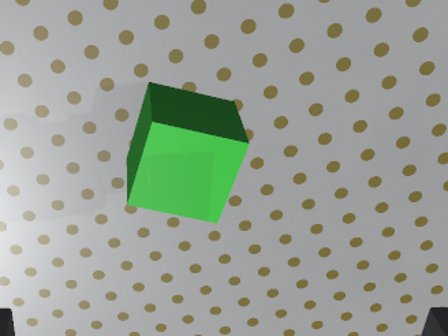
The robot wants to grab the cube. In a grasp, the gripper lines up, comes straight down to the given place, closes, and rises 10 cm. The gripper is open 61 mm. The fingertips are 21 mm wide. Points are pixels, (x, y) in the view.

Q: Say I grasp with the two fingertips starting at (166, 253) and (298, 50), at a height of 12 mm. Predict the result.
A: It's held firmly, and lifts cleanly.
